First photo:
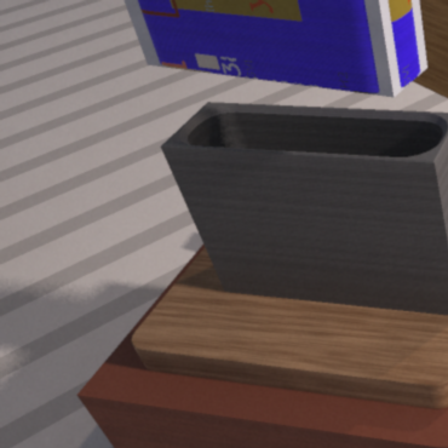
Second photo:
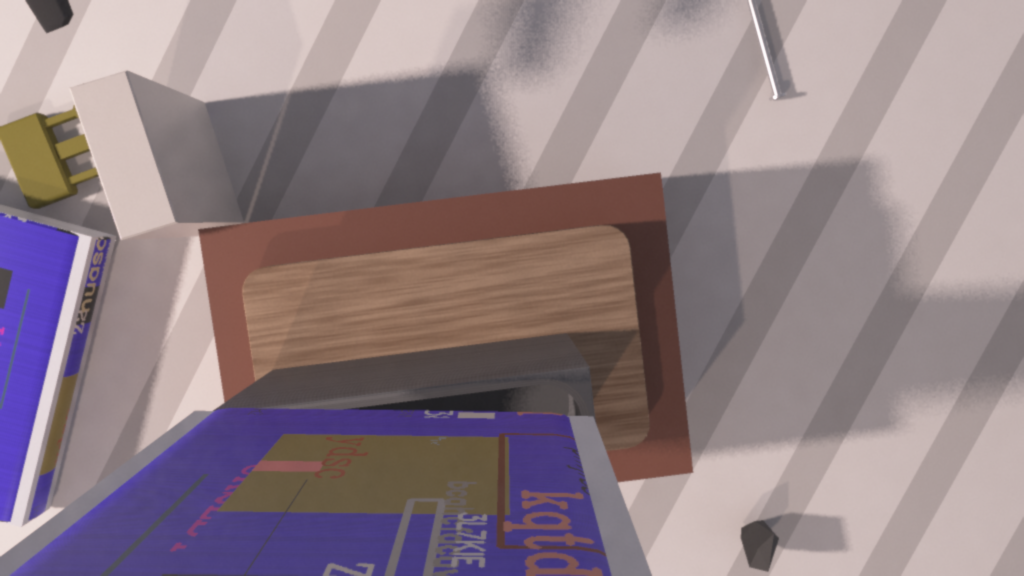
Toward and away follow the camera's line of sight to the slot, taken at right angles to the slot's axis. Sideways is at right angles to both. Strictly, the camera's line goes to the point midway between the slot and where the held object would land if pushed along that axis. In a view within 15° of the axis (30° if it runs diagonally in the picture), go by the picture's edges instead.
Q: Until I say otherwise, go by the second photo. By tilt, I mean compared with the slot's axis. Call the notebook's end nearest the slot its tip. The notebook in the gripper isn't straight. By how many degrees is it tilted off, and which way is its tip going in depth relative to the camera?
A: 3°, tip toward the camera
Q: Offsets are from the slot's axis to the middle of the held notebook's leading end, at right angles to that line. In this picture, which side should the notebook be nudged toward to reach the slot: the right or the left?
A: It should be nudged toward the right.
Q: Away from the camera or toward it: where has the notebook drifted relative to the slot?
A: Toward it
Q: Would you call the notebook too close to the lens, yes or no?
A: Yes
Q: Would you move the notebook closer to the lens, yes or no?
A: No
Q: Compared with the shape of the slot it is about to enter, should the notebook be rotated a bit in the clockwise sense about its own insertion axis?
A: No
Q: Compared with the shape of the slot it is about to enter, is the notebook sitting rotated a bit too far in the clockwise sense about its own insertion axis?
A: Yes
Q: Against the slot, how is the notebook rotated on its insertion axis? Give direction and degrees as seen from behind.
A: Clockwise 8°
